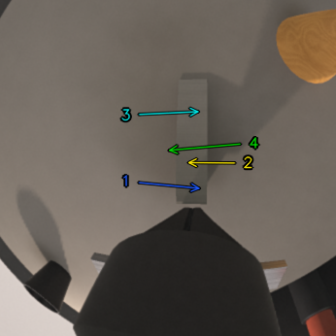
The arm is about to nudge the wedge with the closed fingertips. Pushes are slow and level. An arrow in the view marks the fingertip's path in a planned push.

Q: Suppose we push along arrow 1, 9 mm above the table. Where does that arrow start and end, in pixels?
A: From [138, 182] to [198, 188]

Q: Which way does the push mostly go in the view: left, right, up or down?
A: right

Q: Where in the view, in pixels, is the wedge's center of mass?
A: [192, 152]

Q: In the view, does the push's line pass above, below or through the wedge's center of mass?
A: Below it

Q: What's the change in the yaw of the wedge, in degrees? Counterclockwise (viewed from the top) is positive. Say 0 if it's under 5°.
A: 35
